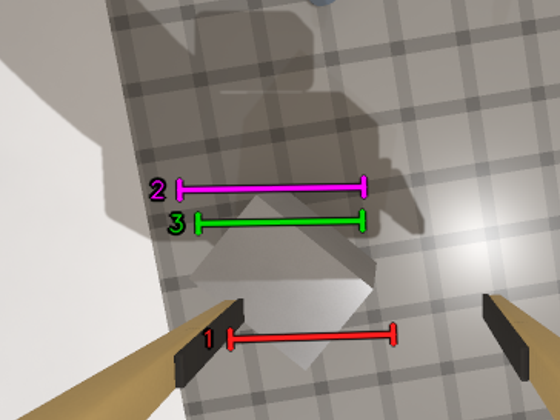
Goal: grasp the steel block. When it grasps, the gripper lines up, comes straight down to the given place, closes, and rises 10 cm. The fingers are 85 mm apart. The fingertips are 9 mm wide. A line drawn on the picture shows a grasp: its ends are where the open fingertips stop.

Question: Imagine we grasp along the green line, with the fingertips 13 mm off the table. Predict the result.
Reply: It slips out as the fingers close.
